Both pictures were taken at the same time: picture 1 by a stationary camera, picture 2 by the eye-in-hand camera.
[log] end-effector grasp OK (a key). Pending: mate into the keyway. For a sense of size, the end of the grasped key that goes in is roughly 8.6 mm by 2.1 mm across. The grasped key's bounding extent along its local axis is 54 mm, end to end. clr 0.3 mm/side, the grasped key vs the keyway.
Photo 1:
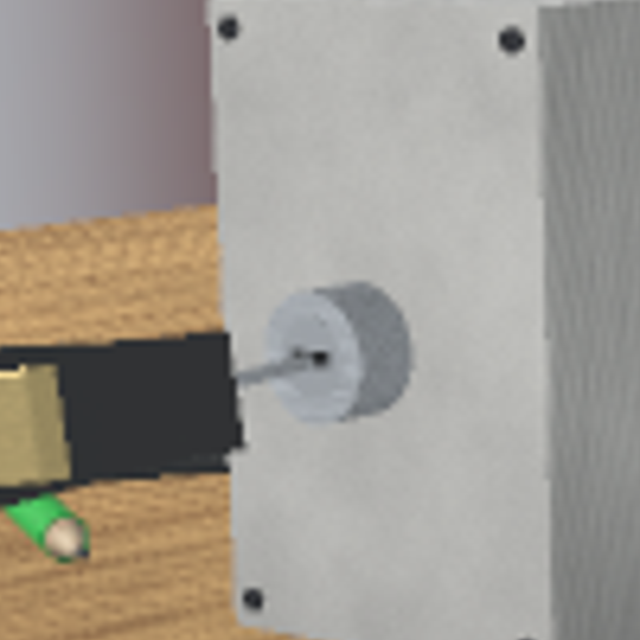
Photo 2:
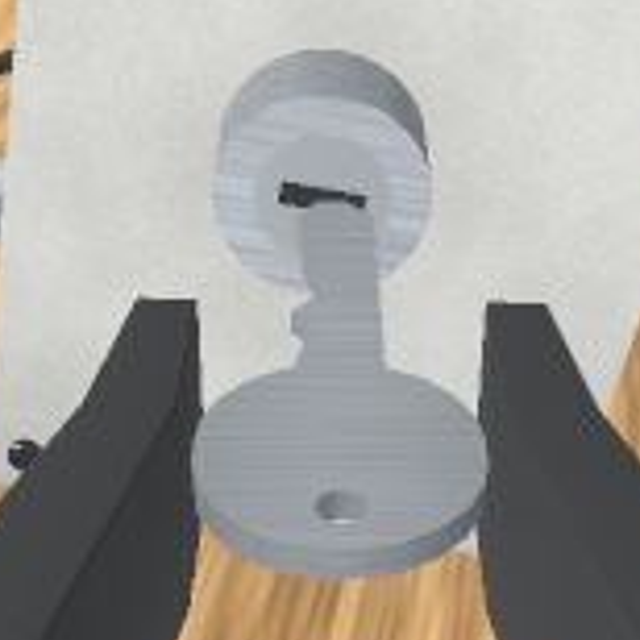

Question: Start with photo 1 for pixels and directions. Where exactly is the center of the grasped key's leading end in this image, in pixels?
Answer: (307, 361)

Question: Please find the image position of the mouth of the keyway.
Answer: (311, 359)

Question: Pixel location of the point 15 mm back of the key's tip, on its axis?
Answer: (247, 377)

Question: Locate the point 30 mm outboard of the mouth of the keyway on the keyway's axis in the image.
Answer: (186, 384)

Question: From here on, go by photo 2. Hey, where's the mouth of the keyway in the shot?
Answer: (322, 199)

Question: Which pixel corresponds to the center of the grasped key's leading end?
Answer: (330, 209)

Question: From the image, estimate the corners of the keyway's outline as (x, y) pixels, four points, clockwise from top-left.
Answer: (281, 180), (367, 195), (362, 218), (277, 203)

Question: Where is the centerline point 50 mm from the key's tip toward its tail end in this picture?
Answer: (341, 525)

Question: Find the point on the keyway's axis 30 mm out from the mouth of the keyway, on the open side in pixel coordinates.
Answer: (321, 350)

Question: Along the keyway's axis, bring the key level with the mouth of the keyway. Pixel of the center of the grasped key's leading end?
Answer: (330, 200)

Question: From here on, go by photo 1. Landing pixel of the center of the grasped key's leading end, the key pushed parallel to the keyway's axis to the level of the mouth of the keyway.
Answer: (315, 359)

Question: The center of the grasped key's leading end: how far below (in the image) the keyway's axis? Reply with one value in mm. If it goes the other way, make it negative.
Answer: 0.2

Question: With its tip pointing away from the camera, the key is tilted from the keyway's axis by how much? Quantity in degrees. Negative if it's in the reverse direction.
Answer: 1

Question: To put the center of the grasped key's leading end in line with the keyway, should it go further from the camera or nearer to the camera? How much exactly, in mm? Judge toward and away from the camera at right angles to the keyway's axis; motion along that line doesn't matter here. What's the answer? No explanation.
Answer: Further, 0.9 mm

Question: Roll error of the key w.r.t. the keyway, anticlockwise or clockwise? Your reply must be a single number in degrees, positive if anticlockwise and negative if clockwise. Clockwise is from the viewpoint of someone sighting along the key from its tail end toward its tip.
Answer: 11

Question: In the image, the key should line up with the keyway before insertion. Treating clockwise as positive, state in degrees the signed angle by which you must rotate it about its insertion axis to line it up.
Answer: +11°

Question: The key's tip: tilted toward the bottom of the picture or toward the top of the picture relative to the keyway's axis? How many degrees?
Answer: Up, 2 degrees

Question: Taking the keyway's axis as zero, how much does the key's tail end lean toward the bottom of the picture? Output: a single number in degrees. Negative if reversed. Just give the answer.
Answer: 2

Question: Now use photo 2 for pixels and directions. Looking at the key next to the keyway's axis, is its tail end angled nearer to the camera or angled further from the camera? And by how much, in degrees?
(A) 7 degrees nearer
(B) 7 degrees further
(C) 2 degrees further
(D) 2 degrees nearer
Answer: C

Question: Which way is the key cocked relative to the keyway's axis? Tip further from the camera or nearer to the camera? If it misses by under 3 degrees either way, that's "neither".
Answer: neither
